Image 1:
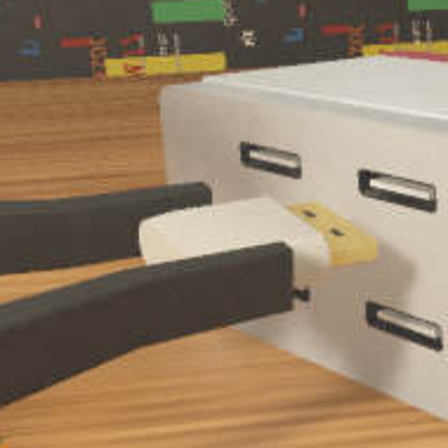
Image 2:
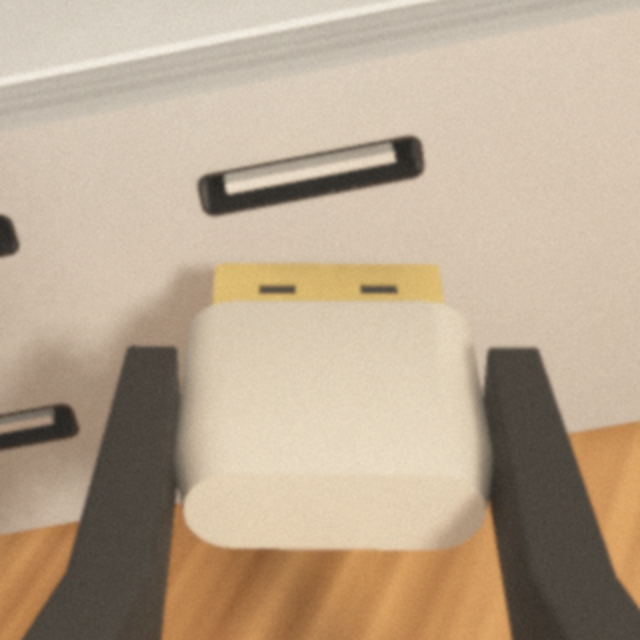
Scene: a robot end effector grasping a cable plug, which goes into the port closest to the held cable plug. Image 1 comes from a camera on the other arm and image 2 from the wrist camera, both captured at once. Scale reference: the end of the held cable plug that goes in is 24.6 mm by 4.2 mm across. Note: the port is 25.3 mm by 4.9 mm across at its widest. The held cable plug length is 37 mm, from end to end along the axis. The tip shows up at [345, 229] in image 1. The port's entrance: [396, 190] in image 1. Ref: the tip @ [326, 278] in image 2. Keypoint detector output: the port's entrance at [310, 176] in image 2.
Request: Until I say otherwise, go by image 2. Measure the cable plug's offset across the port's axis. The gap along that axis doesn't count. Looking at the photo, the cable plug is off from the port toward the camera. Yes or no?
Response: No
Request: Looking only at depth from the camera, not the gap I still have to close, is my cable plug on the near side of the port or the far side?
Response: It's on the far side.
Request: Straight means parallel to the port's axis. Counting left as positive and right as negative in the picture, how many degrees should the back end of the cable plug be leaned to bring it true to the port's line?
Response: -5°
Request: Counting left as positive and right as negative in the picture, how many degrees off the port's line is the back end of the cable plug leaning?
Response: 5°
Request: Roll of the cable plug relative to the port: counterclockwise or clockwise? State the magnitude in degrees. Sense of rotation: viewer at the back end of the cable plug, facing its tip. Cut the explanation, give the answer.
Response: Clockwise, 9 degrees
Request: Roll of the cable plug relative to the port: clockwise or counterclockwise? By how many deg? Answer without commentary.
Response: Clockwise, 9 degrees
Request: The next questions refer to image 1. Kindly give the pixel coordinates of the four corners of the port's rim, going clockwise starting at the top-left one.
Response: [359, 170], [434, 187], [435, 211], [360, 192]
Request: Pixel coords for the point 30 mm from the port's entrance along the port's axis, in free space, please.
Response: [268, 216]
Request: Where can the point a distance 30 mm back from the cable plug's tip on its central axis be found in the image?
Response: [203, 254]
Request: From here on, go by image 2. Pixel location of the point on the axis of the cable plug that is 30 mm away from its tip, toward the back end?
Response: [332, 459]
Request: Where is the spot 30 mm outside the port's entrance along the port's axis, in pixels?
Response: [342, 328]
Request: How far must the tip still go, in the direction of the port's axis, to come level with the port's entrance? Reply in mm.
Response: 12 mm
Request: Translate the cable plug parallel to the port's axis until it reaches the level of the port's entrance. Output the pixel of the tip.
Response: [314, 219]
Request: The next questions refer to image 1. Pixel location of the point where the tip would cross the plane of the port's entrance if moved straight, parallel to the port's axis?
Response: [396, 218]
